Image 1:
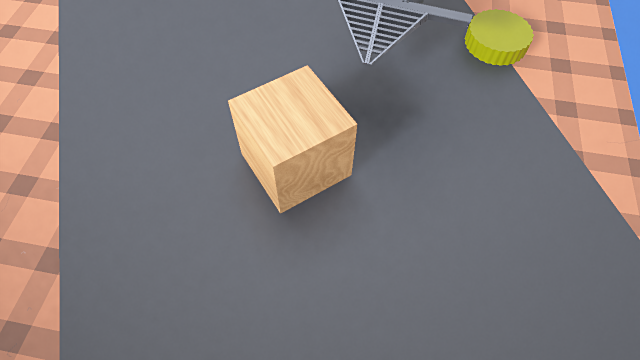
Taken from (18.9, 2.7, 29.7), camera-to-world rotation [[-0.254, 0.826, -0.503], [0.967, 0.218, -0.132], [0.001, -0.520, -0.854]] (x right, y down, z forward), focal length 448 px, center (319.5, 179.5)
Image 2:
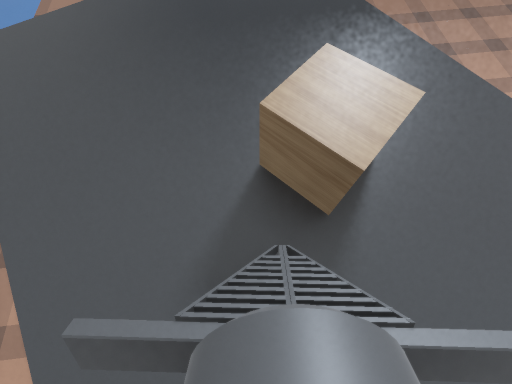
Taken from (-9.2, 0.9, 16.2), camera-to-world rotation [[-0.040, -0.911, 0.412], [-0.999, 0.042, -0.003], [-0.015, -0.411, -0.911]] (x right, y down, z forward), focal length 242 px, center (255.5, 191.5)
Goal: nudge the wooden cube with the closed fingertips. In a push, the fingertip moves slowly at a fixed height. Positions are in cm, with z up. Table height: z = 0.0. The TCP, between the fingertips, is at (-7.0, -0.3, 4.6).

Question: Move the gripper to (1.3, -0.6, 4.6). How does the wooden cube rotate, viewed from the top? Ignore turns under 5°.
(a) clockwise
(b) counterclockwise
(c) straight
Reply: a

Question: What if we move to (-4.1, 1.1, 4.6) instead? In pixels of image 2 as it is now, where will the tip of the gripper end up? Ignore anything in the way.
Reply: (251, 193)

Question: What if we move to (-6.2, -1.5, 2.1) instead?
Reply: (297, 241)

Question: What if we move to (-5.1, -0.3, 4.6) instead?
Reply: (278, 209)

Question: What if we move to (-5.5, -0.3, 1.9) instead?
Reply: (276, 231)

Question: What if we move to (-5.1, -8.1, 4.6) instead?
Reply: (433, 204)
